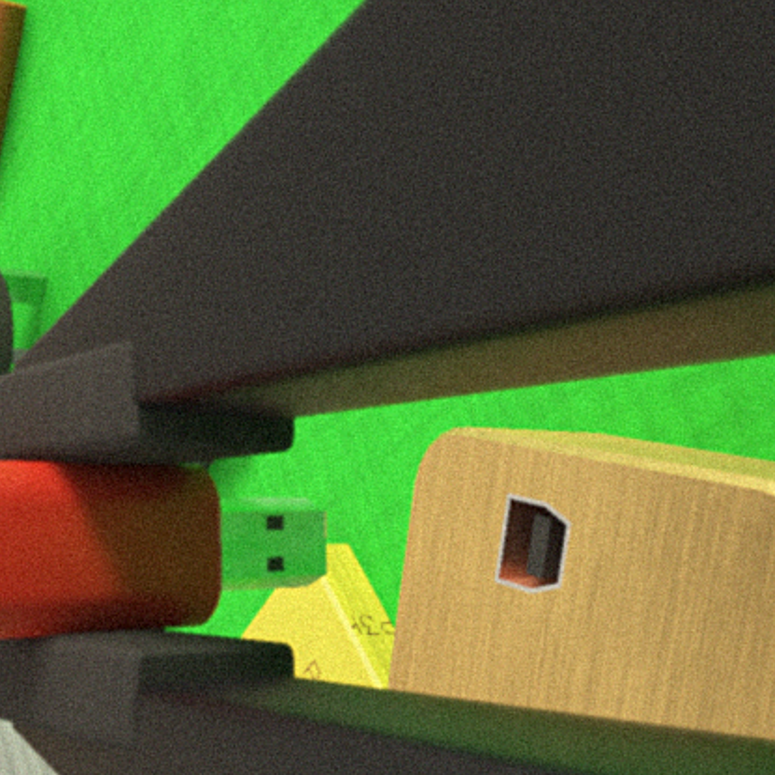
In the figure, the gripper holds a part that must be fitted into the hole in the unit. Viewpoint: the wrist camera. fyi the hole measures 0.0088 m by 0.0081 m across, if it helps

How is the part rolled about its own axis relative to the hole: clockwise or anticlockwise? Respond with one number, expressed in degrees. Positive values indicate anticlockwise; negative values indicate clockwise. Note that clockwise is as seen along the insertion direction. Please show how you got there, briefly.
Across its leading end, its midline runs from [302, 498] to [304, 587]
Matched to the hole, that would run from [308, 498] to [298, 585]
So it's rolled about 12° anticlockwise
So: 12
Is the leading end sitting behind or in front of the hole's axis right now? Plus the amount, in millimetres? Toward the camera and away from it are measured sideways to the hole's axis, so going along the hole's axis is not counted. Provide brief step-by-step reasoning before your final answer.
Leading end at [303, 542], hole at [532, 546]
Gap along the axis ≈ 32.6 mm
Pushed straight in, it lands at [559, 540]
Its miss has a component of 26.8 px toward the viewer
Scale that way ≈ 7.51 px/mm
Offset = 26.8 / 7.51 = 3.6 mm
So: 3.6 mm in front
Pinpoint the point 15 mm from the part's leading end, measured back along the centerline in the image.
[159, 546]
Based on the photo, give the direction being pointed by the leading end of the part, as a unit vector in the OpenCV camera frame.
[0.88, -0.02, 0.47]
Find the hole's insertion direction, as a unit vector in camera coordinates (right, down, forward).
[0.87, -0.01, 0.48]
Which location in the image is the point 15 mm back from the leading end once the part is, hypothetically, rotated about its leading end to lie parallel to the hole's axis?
[160, 544]
